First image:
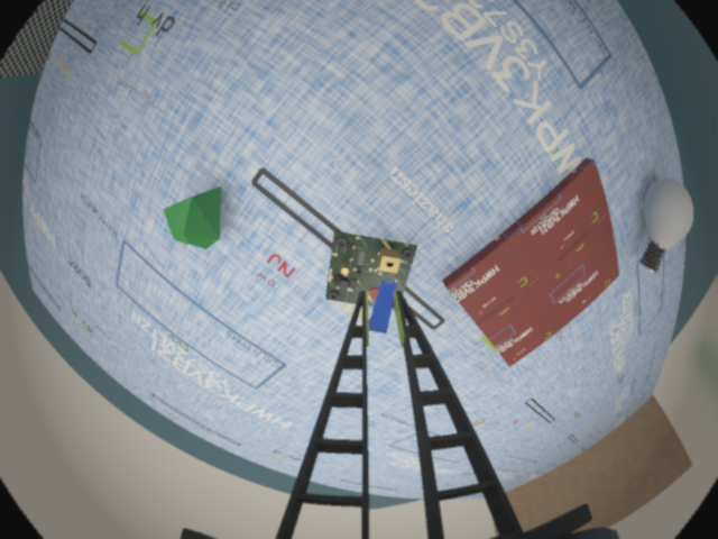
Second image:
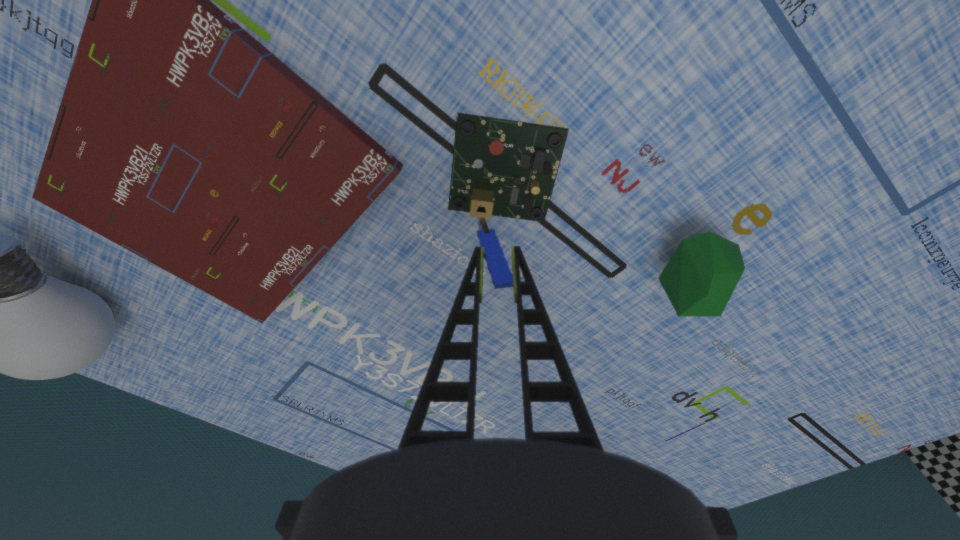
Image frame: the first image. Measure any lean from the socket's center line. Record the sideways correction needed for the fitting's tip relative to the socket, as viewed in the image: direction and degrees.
Left, 11°
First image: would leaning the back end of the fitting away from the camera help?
yes
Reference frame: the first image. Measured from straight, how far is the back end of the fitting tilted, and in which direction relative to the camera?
5°, toward the camera
